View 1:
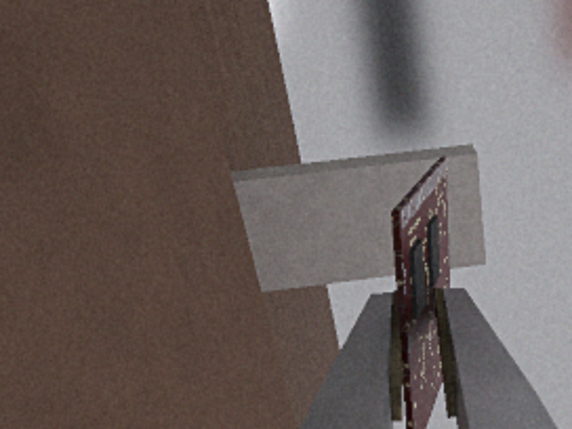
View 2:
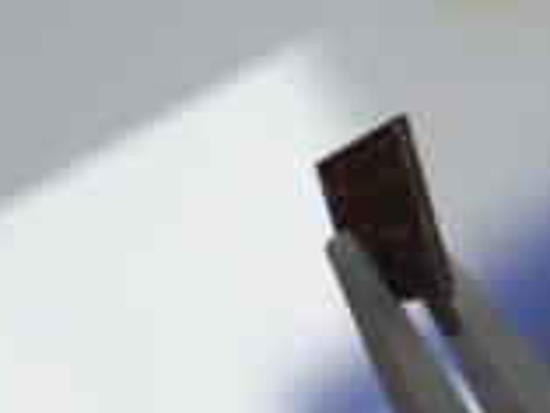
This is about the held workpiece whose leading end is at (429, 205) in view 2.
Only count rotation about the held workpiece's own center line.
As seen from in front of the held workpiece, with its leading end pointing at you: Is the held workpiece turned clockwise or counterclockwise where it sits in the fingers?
clockwise
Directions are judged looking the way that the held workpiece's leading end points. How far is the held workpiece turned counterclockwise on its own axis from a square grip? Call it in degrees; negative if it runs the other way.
16
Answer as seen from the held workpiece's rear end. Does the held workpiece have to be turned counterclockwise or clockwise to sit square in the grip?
clockwise
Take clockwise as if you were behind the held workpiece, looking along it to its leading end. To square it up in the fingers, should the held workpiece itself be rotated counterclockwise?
no
